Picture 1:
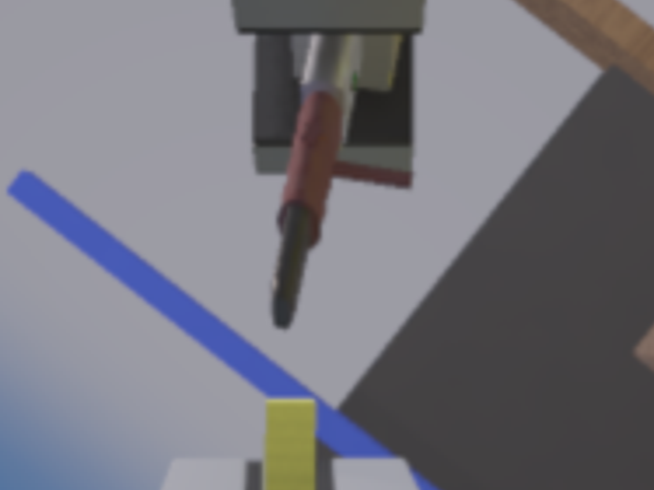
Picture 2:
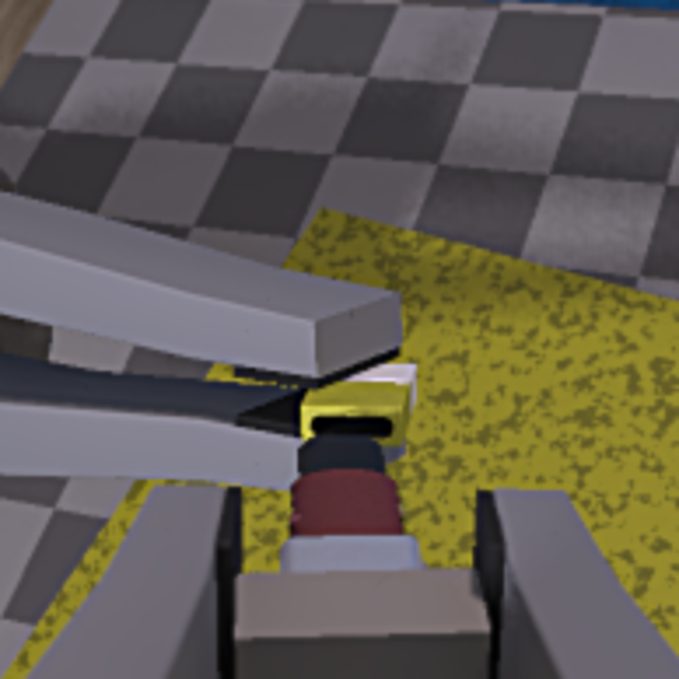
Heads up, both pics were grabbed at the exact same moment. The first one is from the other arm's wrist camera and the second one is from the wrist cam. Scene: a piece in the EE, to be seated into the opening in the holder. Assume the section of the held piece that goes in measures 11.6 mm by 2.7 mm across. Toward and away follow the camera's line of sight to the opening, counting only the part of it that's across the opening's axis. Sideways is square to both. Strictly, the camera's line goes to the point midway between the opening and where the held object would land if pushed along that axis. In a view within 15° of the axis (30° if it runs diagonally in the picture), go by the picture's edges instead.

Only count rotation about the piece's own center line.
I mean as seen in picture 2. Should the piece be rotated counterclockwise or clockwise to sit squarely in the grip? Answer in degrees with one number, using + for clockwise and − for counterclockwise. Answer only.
0

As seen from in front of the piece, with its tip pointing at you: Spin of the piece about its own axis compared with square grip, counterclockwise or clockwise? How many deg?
0 degrees

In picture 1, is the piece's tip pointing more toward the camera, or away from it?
Toward

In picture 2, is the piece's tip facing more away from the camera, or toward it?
Away
